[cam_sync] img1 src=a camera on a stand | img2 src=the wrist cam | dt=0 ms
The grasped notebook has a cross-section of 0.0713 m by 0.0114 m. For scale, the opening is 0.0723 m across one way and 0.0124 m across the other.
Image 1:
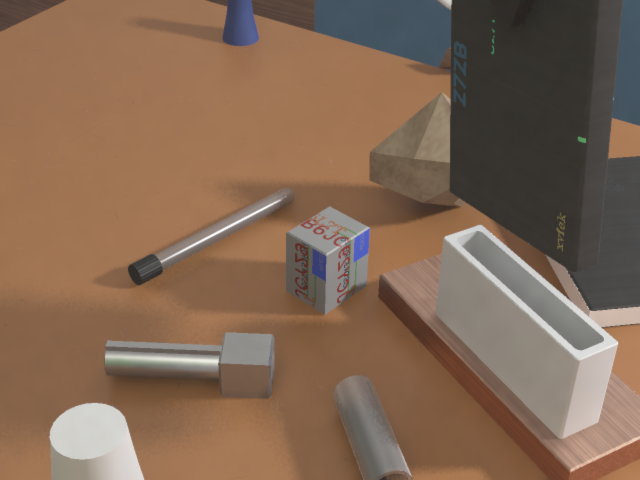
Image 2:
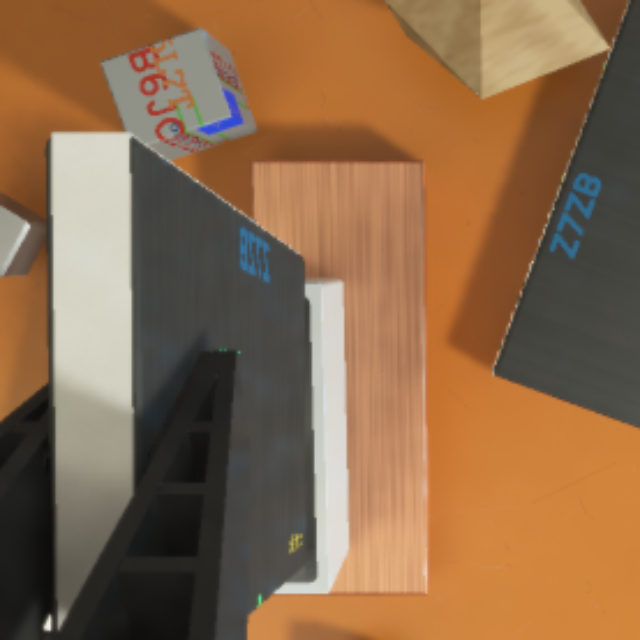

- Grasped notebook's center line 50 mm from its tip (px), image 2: (224, 416)
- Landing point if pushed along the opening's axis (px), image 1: (511, 268)
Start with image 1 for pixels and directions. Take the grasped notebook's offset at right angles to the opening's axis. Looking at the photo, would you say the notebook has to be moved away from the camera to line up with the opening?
No
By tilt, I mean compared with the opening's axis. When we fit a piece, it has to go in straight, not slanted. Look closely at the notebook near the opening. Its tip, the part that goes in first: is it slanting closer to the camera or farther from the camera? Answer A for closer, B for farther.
A
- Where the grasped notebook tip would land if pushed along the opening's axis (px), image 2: (295, 400)
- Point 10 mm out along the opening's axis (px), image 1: (529, 264)
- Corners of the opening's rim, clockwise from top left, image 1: (453, 238), (479, 229), (607, 340), (578, 351)
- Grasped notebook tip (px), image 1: (518, 225)
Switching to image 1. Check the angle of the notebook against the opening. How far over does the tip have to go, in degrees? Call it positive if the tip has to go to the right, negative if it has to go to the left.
-5.5°
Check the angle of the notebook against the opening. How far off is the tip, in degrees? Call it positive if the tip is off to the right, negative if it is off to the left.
+5.5°
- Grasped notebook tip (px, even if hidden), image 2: (280, 411)
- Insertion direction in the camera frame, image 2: [-0.01, -0.16, 0.99]
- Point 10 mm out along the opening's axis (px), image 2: (281, 449)
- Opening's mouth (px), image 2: (288, 442)
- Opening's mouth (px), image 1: (525, 286)
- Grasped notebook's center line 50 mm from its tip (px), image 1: (525, 95)
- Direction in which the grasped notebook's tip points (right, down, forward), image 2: [0.00, -0.03, 1.00]
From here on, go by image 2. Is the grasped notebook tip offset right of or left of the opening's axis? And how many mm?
Right, 2.0 mm
